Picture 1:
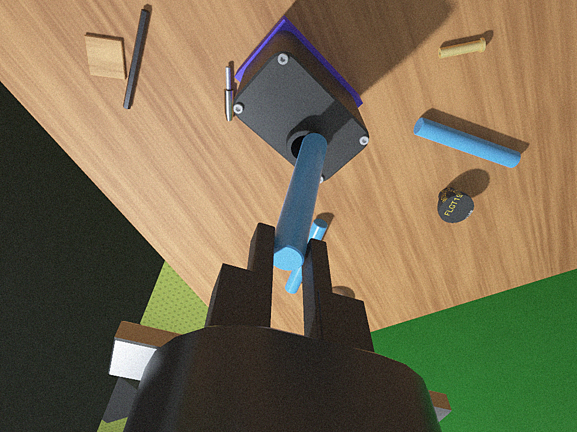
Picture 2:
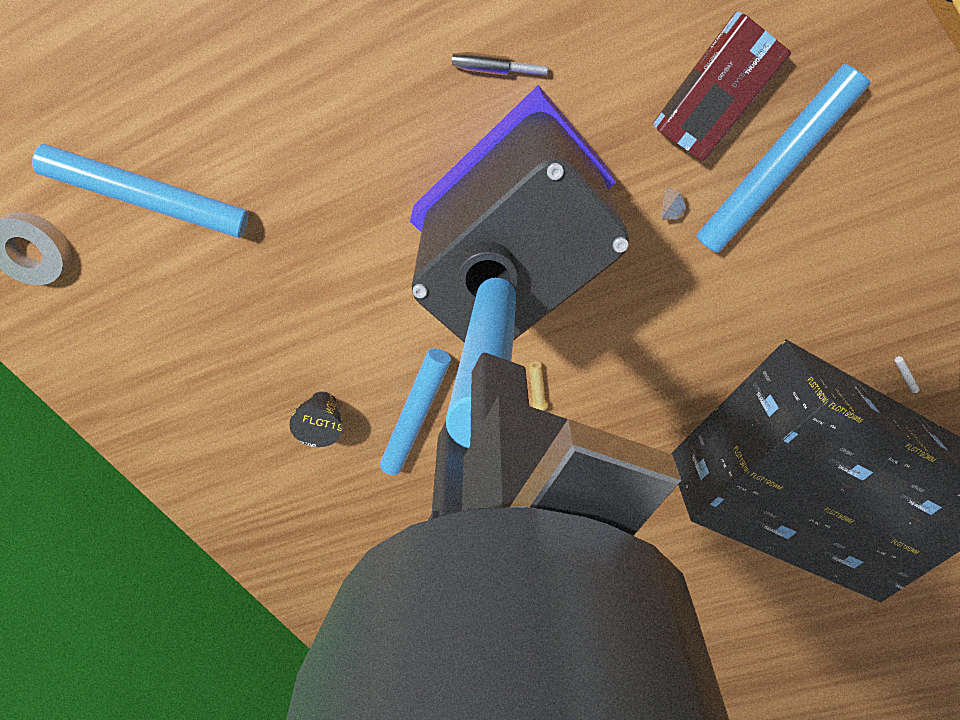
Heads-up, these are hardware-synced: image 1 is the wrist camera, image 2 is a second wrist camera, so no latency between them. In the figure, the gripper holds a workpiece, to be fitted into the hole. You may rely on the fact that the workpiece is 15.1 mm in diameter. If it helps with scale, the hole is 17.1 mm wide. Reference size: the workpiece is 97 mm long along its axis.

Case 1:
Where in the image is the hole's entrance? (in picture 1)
(304, 148)
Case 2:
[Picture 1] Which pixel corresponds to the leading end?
(314, 143)
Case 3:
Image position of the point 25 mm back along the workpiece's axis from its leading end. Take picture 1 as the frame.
(309, 165)
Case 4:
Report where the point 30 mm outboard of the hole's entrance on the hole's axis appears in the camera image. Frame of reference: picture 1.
(306, 171)
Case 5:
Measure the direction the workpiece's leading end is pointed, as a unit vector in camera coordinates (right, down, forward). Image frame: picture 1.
[0.18, -0.63, 0.76]
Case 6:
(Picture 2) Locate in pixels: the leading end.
(496, 296)
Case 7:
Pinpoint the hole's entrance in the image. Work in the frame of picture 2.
(487, 280)
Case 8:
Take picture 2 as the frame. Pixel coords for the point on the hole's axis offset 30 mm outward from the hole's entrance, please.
(488, 321)
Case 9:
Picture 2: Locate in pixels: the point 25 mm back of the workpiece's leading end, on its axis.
(492, 319)
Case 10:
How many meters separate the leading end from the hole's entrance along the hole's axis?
0.0015 m
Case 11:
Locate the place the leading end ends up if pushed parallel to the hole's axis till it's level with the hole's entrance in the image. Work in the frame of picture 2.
(496, 294)
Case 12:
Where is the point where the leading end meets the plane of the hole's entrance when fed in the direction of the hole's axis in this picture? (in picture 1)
(314, 142)
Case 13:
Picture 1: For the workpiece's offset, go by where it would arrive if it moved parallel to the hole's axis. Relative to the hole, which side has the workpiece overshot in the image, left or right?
Right
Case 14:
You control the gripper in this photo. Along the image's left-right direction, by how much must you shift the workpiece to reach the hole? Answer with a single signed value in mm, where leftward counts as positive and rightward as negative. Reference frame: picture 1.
+6.3 mm
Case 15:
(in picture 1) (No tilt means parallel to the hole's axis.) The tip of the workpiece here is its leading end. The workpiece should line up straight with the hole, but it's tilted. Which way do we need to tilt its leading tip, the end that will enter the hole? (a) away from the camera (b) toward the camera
a
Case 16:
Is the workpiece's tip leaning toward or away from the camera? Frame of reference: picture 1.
It's leaning toward the camera.
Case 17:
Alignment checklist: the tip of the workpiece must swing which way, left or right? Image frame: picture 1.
left
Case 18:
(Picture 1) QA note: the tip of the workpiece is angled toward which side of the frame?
Right
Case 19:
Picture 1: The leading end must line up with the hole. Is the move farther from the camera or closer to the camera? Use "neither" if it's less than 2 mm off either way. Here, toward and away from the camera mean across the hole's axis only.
farther
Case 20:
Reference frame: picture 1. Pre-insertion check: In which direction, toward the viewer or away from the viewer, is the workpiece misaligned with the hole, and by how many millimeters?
Toward the viewer, 2.8 mm
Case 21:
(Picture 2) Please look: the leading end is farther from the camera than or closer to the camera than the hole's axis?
farther
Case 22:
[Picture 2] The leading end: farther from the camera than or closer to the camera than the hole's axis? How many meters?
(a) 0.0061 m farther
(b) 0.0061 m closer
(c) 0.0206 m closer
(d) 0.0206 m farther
a
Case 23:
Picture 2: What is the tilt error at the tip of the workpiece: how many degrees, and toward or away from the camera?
11° away from the camera
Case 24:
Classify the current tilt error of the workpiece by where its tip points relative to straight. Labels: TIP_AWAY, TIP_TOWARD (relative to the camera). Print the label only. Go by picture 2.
TIP_AWAY
